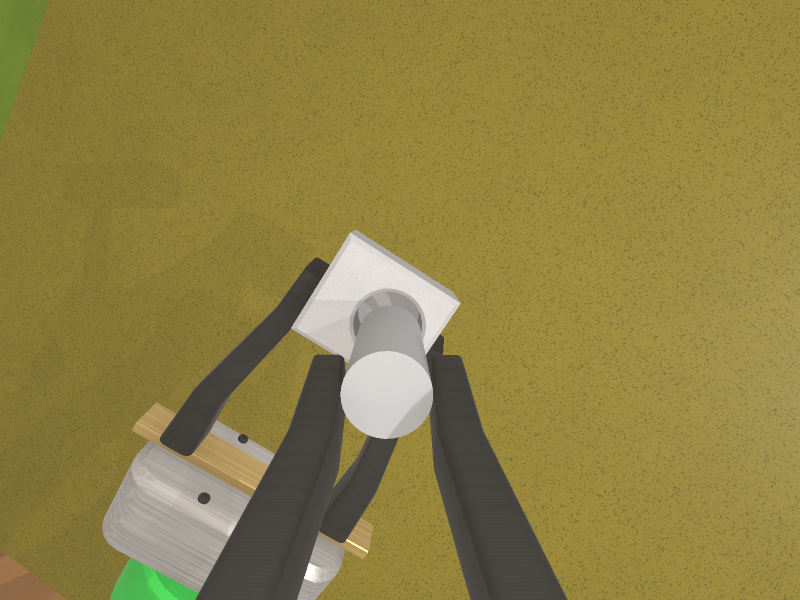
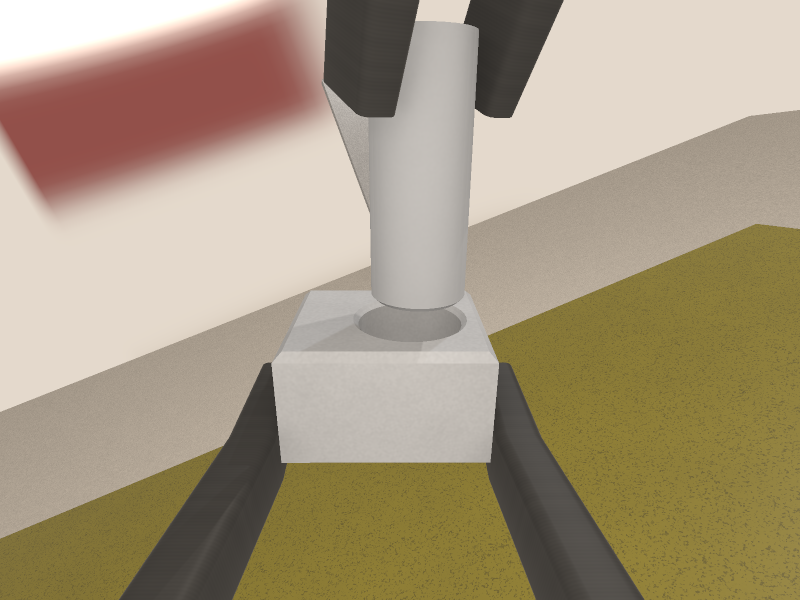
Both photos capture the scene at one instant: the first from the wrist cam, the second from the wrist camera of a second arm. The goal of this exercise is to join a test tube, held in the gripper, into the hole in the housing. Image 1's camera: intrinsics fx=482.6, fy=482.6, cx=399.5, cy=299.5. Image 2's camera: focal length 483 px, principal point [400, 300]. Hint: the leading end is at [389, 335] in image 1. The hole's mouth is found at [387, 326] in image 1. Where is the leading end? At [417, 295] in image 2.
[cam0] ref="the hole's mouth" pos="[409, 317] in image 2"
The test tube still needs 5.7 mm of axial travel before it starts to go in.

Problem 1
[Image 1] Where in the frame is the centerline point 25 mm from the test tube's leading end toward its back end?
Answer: [388, 358]

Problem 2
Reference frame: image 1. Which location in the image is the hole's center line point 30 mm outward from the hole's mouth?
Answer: [385, 351]

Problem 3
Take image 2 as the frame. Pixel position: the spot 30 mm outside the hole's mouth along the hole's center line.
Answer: [411, 185]

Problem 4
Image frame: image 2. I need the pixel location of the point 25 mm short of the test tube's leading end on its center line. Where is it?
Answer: [419, 183]

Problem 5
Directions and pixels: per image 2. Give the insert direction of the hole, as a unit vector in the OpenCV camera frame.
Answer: [0.00, 0.93, 0.36]

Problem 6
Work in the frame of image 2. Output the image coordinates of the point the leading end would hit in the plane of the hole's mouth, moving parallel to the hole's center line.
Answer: [417, 319]

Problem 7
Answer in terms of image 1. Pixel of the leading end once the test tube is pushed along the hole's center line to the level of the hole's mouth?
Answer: [390, 331]

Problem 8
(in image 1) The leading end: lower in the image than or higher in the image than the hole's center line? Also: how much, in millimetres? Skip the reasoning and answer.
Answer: 1.8 mm lower

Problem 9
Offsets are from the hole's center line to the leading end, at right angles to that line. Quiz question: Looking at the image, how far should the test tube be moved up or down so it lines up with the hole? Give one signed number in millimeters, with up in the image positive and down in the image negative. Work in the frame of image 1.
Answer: +1.8 mm

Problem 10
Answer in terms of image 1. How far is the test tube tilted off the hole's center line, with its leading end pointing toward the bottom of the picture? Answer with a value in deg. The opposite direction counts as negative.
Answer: 0

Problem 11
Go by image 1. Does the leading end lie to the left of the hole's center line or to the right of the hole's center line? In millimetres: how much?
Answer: 0.8 mm right

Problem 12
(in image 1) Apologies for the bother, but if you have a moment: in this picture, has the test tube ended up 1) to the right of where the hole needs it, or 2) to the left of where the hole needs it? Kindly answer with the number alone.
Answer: 1

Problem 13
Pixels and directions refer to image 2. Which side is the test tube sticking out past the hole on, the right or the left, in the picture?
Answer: right
